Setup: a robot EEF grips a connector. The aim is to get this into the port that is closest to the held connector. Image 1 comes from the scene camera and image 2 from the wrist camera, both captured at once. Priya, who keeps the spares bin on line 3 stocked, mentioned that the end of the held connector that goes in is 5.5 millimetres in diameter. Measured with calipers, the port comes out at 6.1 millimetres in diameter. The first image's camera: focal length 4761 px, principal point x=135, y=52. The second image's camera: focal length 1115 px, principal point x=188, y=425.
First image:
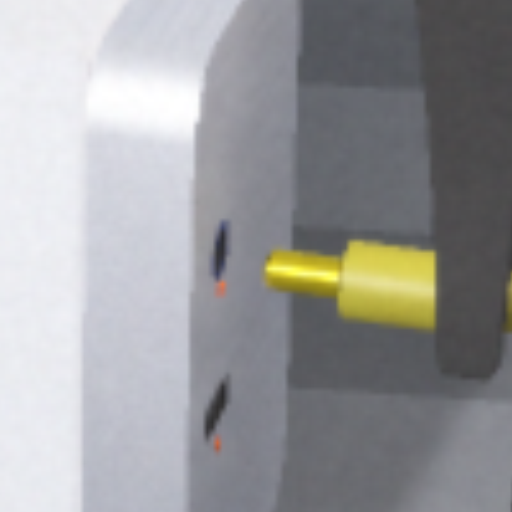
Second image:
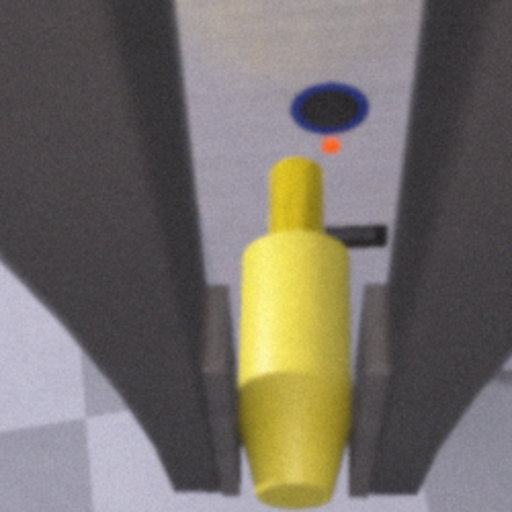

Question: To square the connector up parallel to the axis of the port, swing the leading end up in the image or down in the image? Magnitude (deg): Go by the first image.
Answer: 0.0 degrees

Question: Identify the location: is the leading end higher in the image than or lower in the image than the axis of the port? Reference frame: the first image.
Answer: lower

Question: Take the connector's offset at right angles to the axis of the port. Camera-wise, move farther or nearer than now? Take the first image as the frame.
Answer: Farther

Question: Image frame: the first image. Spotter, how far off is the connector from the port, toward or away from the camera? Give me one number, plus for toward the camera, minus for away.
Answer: +3.0 mm
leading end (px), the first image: x=266, y=268
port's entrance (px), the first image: x=220, y=250
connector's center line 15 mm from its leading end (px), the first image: x=377, y=283
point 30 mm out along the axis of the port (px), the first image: x=440, y=281
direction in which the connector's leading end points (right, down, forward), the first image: [-0.96, -0.13, 0.23]
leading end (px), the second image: x=296, y=167
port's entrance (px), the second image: x=329, y=109
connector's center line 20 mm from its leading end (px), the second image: x=295, y=342
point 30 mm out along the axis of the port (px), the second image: x=331, y=368
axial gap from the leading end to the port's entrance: 7.2 mm
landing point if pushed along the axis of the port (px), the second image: x=297, y=110
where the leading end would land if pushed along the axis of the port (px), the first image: x=214, y=260
